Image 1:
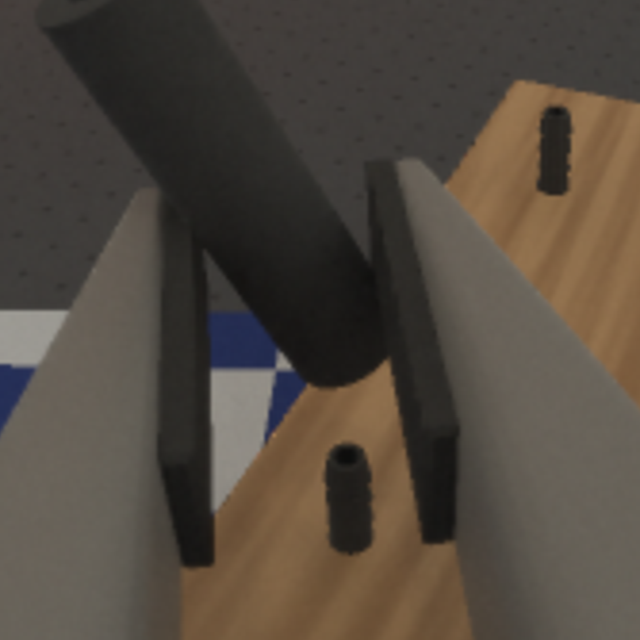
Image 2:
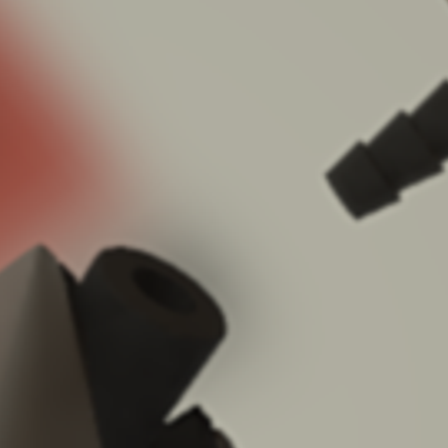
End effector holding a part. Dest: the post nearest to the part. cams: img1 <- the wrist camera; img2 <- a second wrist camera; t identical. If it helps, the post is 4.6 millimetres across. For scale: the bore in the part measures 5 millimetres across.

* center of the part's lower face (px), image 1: (348,343)
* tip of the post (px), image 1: (346,456)
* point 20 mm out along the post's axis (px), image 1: (335,291)
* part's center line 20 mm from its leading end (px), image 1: (237,179)
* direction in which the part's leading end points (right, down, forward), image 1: [0.51, 0.66, 0.55]
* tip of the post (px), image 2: (340,197)
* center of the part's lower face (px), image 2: (164,290)
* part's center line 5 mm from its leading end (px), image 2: (126,346)
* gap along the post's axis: 12.8 mm
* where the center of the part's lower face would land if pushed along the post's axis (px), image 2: (327,176)
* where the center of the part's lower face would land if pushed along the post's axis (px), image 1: (354,444)
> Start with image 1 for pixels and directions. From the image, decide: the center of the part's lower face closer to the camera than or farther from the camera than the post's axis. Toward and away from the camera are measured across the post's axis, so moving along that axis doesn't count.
farther
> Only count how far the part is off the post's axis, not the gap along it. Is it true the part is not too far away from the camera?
No
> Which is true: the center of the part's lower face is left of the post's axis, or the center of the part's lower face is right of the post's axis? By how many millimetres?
0.8 mm right
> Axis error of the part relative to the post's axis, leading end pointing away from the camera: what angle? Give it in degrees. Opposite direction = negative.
3
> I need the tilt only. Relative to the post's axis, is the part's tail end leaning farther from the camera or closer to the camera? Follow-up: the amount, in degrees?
3 degrees closer
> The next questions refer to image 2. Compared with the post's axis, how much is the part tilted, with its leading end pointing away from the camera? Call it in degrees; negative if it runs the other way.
-11
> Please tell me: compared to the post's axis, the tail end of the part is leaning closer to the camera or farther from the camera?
farther
